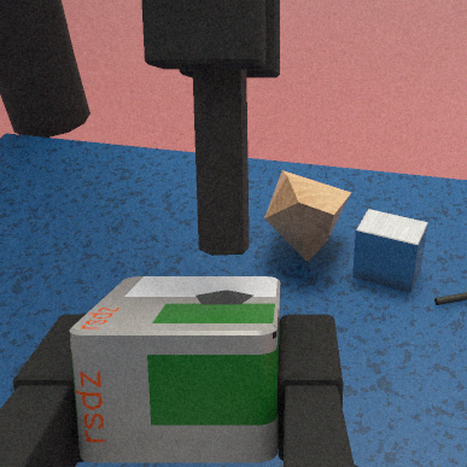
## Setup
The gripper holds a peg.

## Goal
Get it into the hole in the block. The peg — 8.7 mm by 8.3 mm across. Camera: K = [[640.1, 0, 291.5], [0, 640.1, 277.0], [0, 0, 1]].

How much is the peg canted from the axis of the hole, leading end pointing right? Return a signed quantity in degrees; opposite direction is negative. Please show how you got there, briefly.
Leading end at x=225, y=250
20 mm back along its center line: x=222, y=129
If it were straight, that would be at x=222, y=129
The difference has a component of 0.1 px left
At about 6.19 px/mm, that's 0.1 / 6.19 = 0.0 mm
Its back end leans asin(0.0 / 20) = 0° that way
Answer: 0

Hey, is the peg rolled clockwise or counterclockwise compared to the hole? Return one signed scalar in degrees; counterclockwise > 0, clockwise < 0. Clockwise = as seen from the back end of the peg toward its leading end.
12

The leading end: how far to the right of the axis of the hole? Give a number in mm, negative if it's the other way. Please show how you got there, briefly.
Leading end at x=225, y=250, hole at x=223, y=297
Gap along the axis ≈ 7.6 mm
Pushed straight in, it lands at x=226, y=294
Its miss has a component of 2.5 px right
Scale that way ≈ 5.89 px/mm
Offset = 2.5 / 5.89 = 0.4 mm
Answer: 0.4

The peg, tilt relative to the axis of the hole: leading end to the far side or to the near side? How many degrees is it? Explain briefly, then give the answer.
If it were straight, the peg would be seen about 79° from end-on
It's seen about 79° from end-on
Its back end leans 79 - 79 = 0°
Answer: 0 degrees

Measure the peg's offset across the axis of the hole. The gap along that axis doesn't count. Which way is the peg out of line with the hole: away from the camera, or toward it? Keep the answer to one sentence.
It is out of line away from the camera.

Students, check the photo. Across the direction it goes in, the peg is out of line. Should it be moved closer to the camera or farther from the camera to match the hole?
Closer

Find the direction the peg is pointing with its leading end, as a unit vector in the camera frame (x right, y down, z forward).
[0.00, 0.97, 0.24]

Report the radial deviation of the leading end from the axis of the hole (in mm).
2.3 mm
